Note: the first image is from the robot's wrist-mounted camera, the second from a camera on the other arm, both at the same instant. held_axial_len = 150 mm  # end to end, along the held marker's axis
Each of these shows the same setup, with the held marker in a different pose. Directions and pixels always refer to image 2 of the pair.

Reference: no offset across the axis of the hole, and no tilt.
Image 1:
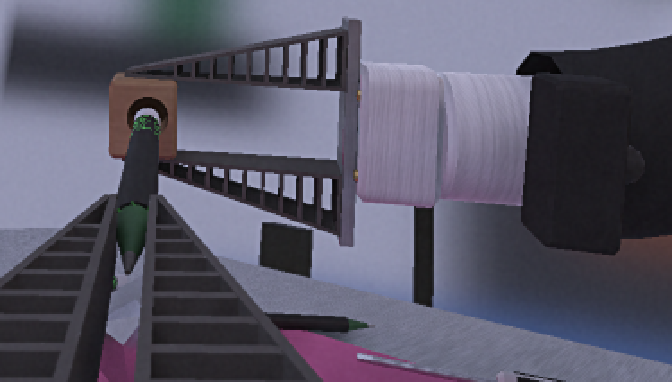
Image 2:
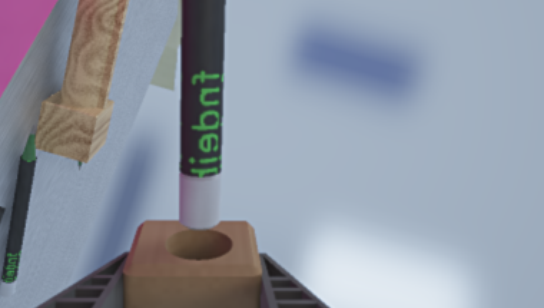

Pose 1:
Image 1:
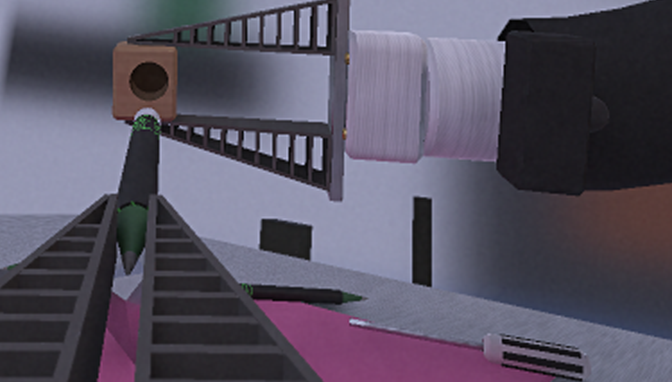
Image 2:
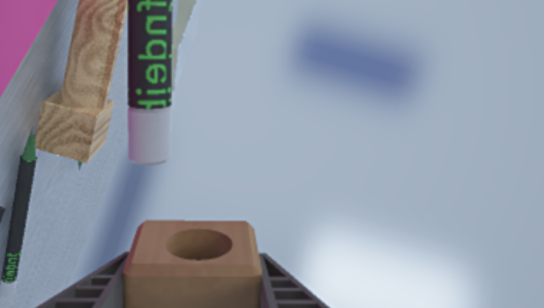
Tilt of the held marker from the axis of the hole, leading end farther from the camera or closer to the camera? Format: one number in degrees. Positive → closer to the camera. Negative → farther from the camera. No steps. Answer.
0
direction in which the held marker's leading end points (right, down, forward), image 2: [-0.03, 0.99, 0.16]

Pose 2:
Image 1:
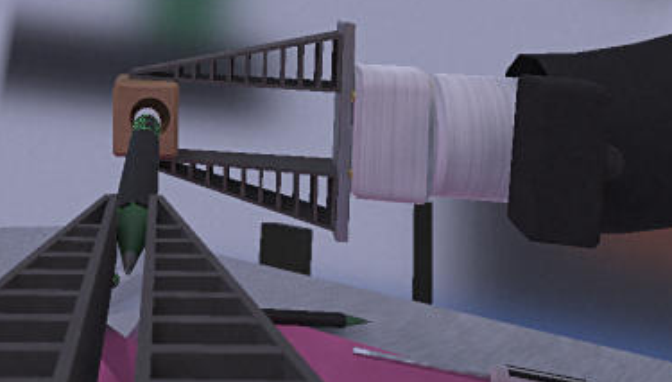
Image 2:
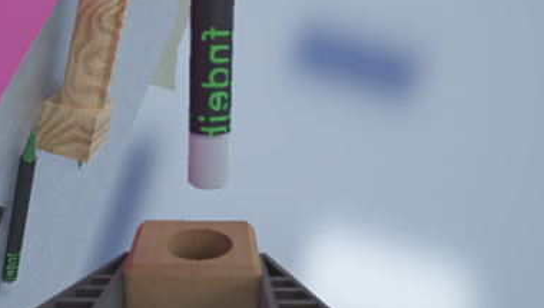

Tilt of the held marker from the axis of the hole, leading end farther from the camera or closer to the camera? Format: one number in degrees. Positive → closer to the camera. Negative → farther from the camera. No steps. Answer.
0
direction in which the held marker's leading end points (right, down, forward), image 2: [-0.03, 0.99, 0.16]

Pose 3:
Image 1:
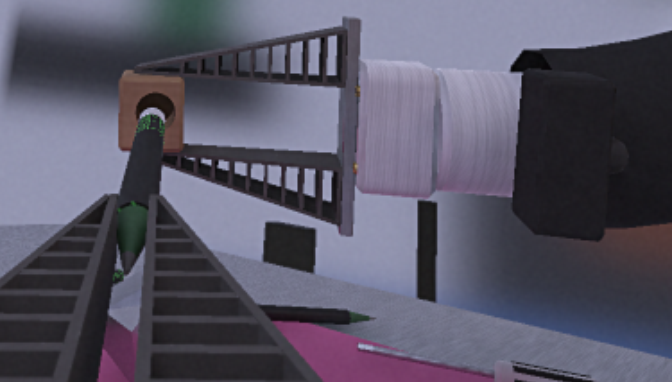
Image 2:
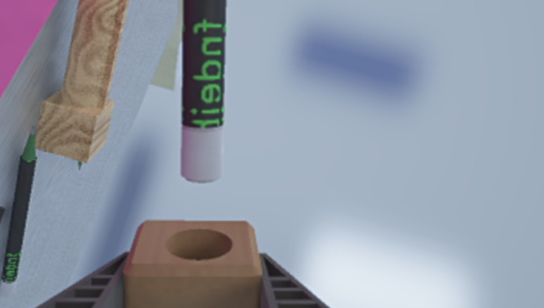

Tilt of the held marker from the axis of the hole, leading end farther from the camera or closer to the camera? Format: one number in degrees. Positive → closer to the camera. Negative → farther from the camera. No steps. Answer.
1
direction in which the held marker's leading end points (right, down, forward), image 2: [-0.03, 0.99, 0.15]

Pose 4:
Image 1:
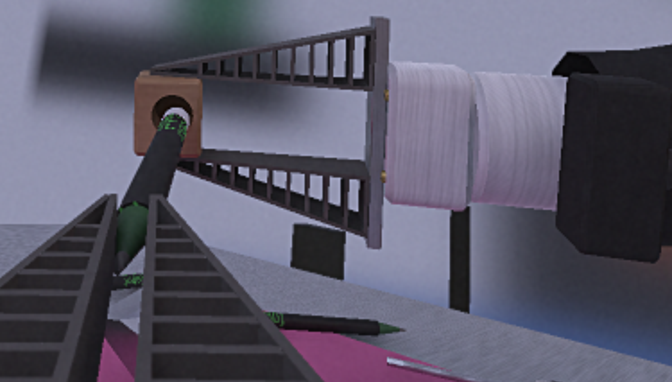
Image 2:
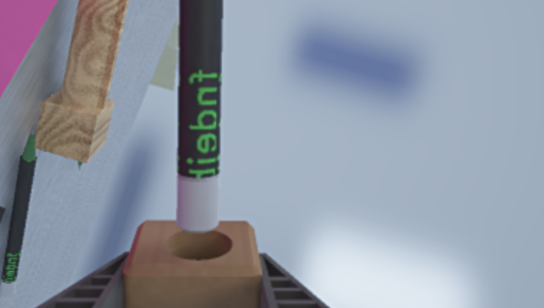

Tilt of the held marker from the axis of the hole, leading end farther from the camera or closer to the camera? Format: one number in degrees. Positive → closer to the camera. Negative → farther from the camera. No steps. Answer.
3
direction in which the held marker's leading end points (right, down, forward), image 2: [-0.02, 0.99, 0.11]

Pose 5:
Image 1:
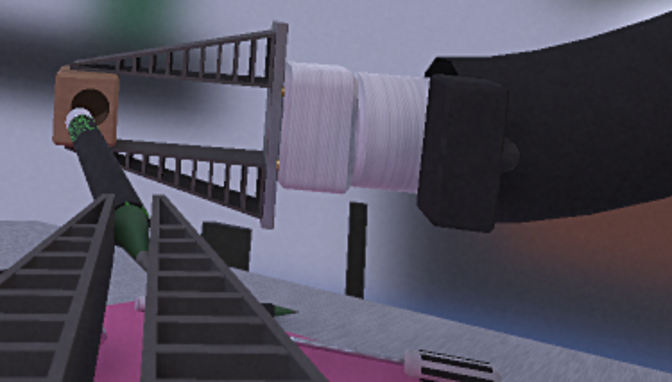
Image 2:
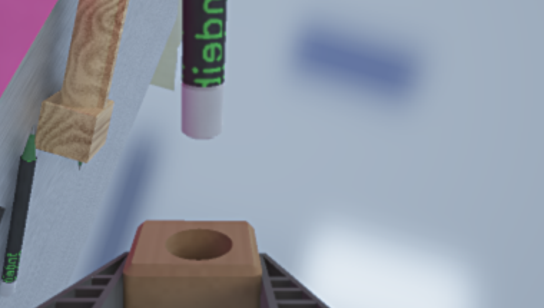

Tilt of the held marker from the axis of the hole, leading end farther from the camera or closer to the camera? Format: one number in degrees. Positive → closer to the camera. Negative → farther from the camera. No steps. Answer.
-9
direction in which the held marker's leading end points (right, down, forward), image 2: [-0.04, 0.95, 0.31]
